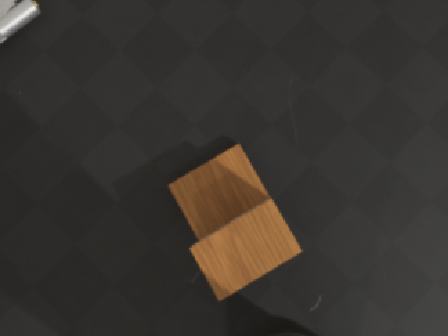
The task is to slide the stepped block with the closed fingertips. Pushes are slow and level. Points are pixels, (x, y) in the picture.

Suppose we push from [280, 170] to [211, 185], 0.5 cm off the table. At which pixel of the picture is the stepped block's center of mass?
[241, 233]

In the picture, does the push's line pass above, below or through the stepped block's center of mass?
Above it

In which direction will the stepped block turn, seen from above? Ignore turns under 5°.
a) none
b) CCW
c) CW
b
